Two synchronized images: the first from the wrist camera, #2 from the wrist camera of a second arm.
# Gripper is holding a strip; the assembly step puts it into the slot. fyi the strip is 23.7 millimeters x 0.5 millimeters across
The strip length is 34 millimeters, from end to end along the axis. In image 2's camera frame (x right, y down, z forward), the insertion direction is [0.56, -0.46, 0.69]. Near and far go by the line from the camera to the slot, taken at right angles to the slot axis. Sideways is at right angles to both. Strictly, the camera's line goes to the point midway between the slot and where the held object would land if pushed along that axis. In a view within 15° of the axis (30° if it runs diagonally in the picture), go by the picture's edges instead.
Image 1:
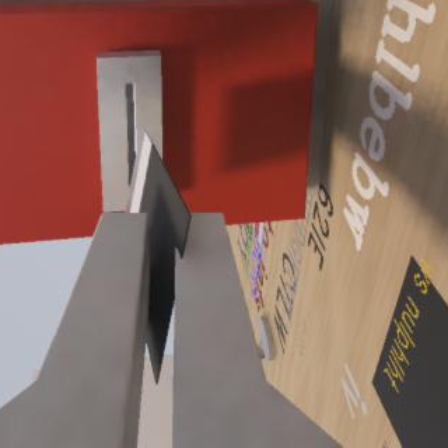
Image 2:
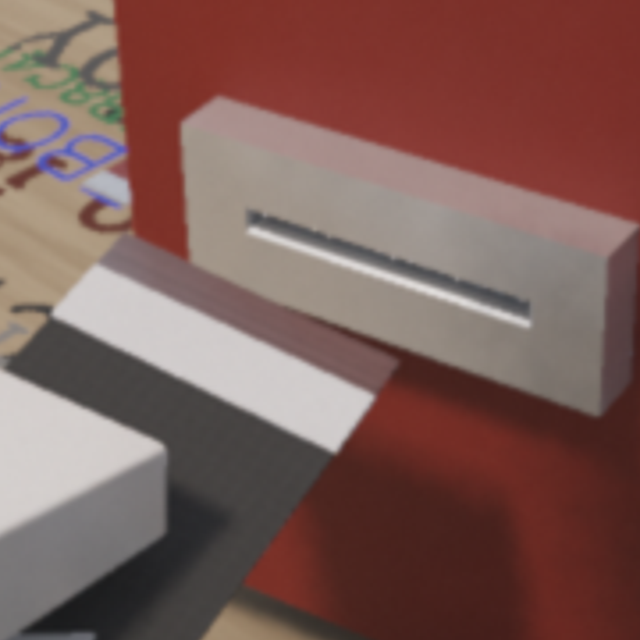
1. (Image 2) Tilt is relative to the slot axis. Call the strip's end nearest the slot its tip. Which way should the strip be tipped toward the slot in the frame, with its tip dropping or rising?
dropping
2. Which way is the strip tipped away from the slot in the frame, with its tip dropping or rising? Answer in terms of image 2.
rising
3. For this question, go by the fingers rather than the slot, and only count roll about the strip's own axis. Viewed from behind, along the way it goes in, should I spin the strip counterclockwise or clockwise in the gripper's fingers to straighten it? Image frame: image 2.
counterclockwise
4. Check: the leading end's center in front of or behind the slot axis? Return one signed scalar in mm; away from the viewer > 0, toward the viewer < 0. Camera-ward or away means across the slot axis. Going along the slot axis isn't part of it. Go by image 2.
+3.8
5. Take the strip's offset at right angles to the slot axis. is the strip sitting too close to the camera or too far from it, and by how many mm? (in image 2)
too far from the camera, 3.8 mm
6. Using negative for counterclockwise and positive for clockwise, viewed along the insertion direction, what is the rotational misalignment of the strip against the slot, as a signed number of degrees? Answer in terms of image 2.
+12°
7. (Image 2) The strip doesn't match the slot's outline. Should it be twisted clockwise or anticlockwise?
anticlockwise
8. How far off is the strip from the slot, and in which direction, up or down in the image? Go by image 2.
4.3 mm up
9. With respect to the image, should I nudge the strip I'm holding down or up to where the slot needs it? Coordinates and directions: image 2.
down
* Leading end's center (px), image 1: (132,179)
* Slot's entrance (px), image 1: (131,136)
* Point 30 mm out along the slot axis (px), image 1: (131,223)
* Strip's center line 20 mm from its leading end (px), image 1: (151,237)
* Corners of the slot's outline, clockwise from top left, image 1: (125,84), (133,83), (136,186), (129,186)
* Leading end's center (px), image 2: (259,297)
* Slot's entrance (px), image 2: (383,265)
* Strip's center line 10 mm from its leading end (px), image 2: (189,383)
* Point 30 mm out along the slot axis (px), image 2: (143,477)
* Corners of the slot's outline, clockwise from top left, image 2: (248,211), (528,304), (527,323), (249,229)
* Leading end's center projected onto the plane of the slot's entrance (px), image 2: (320,245)
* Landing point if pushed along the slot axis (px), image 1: (132,159)
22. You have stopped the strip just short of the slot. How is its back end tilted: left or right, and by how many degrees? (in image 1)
Right, 9°
